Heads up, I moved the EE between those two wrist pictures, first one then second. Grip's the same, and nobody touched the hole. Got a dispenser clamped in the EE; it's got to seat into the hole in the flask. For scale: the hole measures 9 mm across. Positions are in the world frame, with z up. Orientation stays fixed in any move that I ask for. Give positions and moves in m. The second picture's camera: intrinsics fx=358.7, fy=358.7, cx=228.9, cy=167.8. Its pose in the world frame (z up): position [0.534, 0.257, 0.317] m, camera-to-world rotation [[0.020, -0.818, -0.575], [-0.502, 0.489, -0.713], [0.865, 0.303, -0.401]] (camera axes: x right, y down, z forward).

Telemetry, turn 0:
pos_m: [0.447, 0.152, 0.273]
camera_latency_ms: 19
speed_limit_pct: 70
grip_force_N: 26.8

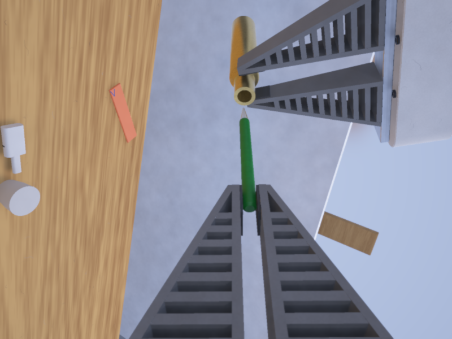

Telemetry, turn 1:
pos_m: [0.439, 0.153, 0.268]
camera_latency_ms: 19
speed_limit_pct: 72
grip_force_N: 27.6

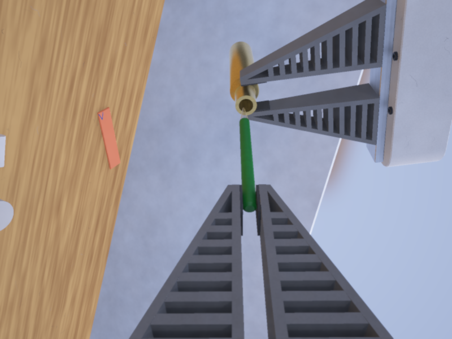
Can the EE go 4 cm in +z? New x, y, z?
[0.439, 0.153, 0.308]

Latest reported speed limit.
72%

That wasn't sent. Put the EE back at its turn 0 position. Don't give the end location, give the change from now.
[0.008, -0.001, 0.005]

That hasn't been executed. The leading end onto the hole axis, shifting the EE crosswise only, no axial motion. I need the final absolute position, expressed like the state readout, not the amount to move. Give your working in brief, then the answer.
Now at [0.439, 0.153, 0.268]
Move by [-0.003, -0.001, 0.002]
x: 0.439 - 0.003 = 0.436
y: 0.153 - 0.001 = 0.152
z: 0.268 + 0.002 = 0.270
So: [0.436, 0.152, 0.270]
